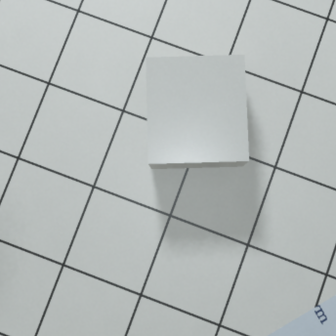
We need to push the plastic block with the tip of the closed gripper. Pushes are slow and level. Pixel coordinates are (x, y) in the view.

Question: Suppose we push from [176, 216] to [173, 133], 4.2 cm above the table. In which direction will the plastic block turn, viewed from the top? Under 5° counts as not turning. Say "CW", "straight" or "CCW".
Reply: CW

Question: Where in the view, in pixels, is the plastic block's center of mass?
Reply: [196, 114]

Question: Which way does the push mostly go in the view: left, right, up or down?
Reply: up
